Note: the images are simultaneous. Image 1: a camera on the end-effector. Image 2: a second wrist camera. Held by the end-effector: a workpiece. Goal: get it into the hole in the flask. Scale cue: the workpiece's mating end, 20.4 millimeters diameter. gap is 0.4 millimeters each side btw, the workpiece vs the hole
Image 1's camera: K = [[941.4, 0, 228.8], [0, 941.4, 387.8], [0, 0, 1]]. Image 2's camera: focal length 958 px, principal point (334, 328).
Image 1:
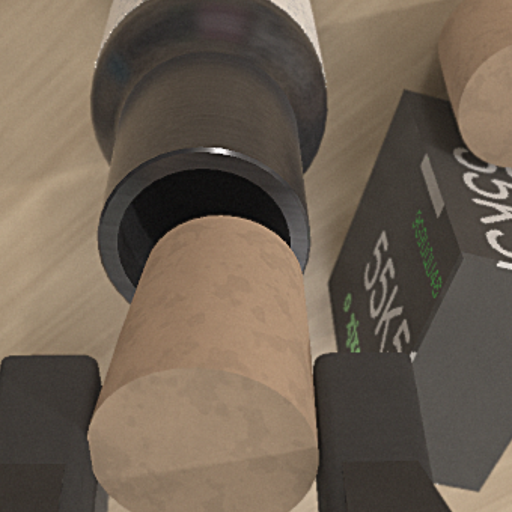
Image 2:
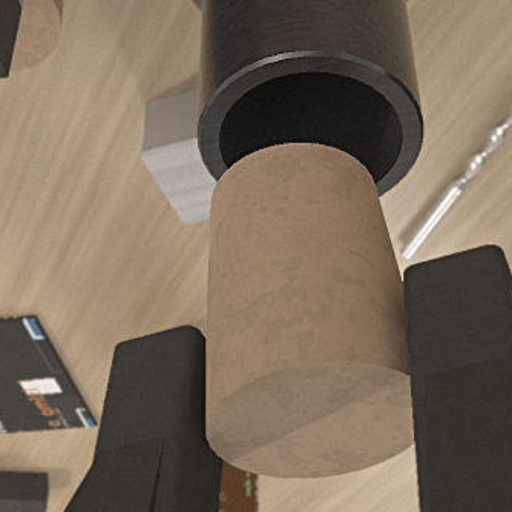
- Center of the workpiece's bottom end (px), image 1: (223, 285)
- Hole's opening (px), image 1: (204, 247)
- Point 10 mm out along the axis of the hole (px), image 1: (202, 294)
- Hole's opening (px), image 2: (311, 143)
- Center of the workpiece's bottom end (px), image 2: (294, 204)
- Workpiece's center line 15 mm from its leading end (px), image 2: (307, 312)
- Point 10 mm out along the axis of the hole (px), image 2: (314, 209)
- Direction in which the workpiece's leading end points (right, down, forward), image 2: [-0.11, -0.81, 0.57]
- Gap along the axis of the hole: 8.4 mm
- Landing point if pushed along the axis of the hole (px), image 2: (292, 149)
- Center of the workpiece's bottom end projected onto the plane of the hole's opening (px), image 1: (223, 247)

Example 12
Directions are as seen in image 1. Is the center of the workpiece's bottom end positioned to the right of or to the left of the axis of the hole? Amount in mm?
Right, 2.4 mm

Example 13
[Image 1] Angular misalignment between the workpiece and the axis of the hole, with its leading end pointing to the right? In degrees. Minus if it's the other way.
+4

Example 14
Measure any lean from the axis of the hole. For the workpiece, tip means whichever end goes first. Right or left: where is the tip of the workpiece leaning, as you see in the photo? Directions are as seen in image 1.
right
